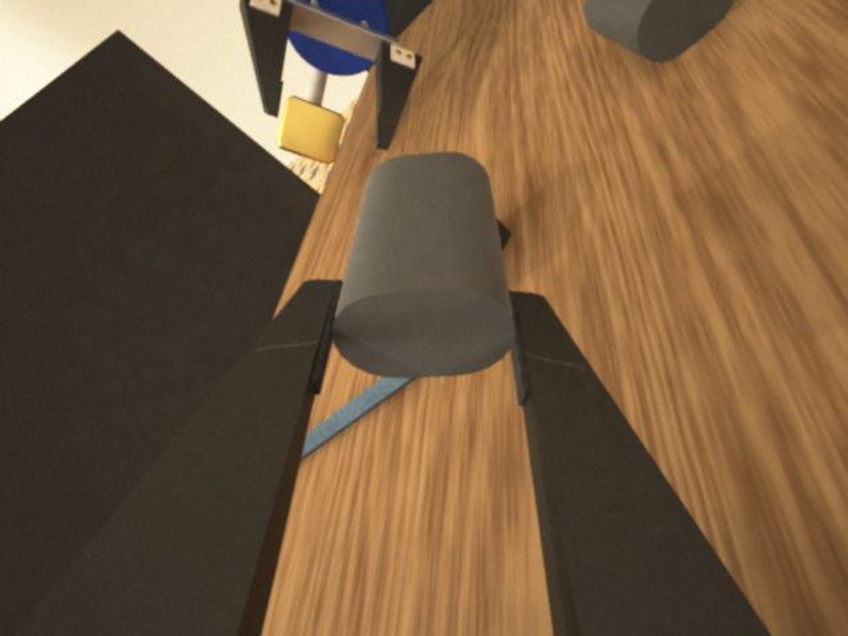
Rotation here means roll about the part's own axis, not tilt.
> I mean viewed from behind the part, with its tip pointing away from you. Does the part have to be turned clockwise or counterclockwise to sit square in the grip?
Clockwise
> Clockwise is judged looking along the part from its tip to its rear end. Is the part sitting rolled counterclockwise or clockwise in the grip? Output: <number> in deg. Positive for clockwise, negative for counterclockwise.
10
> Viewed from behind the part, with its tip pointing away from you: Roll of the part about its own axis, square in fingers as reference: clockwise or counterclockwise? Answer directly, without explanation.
Counterclockwise
